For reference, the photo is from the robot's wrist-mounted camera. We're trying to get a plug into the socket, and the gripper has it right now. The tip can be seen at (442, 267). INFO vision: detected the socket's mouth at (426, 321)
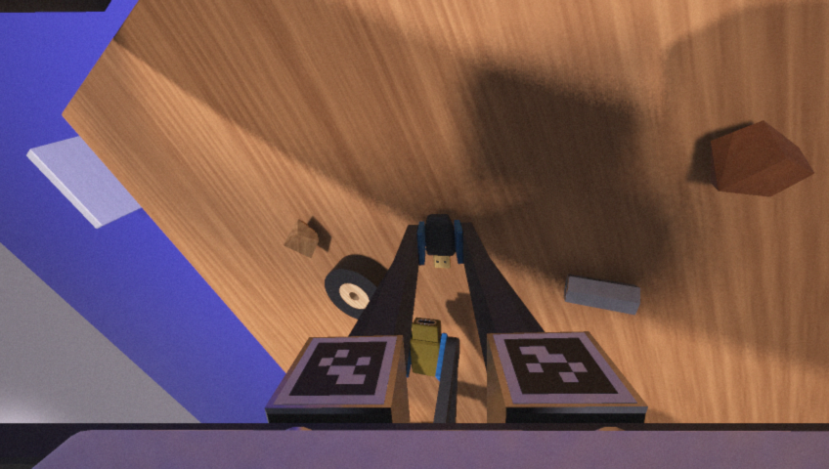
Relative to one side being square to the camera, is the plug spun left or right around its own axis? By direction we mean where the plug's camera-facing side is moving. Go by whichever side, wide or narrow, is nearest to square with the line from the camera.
left

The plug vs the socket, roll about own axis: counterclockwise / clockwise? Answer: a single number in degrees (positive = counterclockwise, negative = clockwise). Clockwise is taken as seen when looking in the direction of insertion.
-3

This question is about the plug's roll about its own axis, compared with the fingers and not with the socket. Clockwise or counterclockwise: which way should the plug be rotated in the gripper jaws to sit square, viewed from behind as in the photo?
Counterclockwise

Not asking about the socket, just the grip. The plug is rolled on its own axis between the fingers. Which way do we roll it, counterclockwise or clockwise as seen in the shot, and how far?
Counterclockwise, 17°

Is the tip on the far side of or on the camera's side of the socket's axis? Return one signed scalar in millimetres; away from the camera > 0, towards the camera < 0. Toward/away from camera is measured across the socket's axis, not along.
+4.5

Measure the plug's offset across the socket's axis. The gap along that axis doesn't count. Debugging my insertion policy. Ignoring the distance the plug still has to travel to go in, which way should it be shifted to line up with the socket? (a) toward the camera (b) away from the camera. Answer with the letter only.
a

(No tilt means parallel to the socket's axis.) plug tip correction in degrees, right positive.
-3

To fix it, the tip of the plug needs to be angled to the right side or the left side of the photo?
It needs to be angled to the left side.

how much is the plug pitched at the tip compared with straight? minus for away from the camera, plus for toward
-3°

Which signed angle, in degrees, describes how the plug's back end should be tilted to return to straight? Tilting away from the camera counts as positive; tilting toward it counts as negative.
+3°

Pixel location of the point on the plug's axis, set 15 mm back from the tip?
(439, 237)

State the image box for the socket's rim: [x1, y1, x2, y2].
[417, 319, 435, 324]

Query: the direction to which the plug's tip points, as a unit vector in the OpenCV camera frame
[0.11, 0.94, 0.33]

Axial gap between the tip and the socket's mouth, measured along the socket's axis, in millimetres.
26.2 mm

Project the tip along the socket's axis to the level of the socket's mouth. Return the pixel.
(444, 316)
